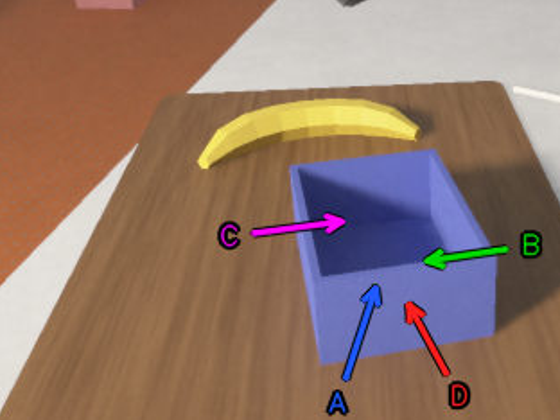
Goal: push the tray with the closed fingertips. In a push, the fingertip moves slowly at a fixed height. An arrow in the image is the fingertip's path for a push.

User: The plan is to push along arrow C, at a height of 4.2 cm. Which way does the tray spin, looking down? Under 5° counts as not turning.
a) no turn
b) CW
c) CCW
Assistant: a
